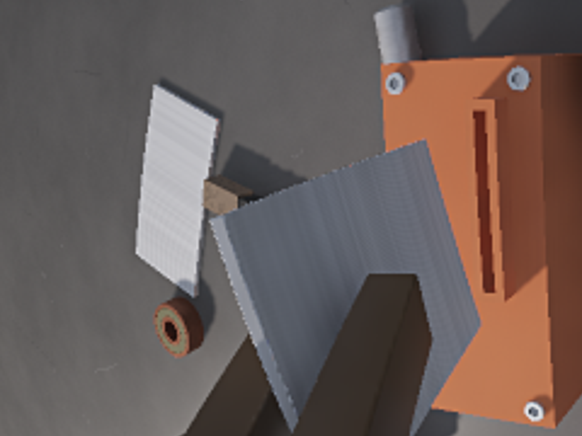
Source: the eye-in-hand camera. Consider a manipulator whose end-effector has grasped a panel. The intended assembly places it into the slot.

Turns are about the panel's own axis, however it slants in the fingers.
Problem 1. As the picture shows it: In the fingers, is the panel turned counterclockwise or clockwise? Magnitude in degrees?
Counterclockwise, 13°
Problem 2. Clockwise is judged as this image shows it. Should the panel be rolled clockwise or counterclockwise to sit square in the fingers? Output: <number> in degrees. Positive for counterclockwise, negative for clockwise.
-13
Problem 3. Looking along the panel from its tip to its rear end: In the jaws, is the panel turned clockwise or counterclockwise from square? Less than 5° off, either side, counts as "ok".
Clockwise
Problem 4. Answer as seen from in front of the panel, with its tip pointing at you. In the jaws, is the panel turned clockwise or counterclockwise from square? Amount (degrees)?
Clockwise, 13°
